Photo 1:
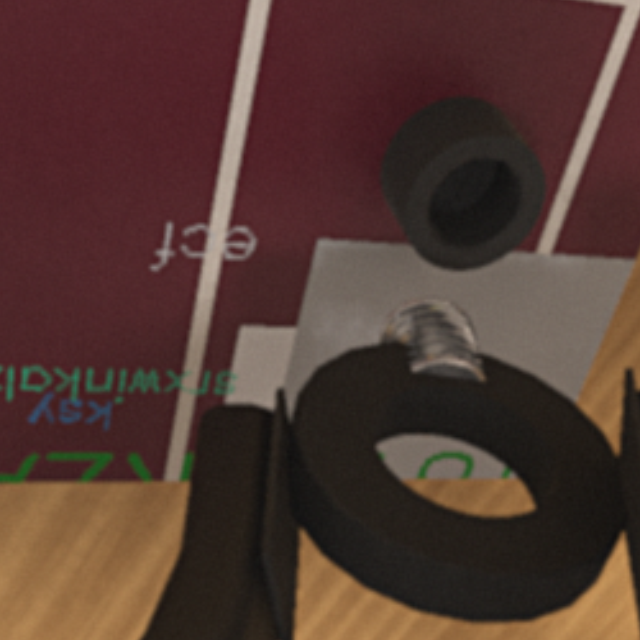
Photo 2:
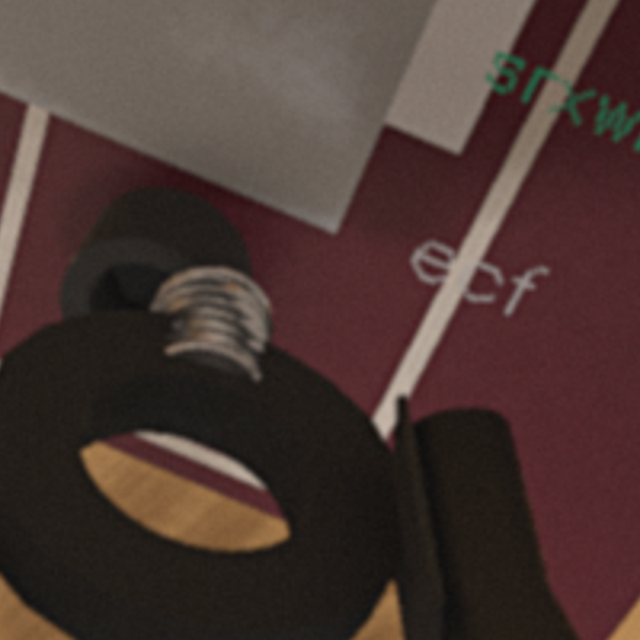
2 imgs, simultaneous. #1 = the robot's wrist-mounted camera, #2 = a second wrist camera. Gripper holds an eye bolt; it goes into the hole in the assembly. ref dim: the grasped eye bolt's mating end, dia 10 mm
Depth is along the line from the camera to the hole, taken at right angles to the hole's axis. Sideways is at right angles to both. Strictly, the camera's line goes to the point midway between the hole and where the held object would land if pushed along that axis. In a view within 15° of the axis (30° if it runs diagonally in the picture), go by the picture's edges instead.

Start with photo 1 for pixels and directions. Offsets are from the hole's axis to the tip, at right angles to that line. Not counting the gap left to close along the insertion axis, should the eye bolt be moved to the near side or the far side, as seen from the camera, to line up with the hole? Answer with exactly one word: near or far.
near
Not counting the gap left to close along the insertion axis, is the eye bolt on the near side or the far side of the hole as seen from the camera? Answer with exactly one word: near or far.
far
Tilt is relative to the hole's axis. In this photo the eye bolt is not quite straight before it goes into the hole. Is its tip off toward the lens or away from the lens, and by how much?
Away from the lens, 5°
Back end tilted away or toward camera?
toward
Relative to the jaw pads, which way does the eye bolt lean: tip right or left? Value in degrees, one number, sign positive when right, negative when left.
-7
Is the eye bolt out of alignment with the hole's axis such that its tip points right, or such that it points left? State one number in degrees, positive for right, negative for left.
10
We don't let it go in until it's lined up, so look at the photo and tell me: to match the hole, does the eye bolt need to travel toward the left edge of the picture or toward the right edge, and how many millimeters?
Toward the right edge, 11.3 mm
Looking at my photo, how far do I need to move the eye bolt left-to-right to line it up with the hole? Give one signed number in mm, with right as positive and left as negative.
+11.3 mm
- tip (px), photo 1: (424, 336)
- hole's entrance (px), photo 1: (476, 205)
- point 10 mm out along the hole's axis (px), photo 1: (511, 258)
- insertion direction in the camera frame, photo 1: [-0.31, -0.71, 0.63]
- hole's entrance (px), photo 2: (142, 315)
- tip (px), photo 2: (212, 315)
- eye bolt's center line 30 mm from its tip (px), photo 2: (175, 577)
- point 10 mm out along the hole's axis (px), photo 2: (107, 383)
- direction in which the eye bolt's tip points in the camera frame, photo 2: [0.12, -0.74, 0.66]
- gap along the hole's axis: 9.0 mm
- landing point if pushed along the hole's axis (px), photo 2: (241, 253)
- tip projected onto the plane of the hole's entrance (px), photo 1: (397, 286)
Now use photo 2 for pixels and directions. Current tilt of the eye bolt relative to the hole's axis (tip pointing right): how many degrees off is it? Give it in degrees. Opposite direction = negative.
-10
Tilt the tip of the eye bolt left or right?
Right
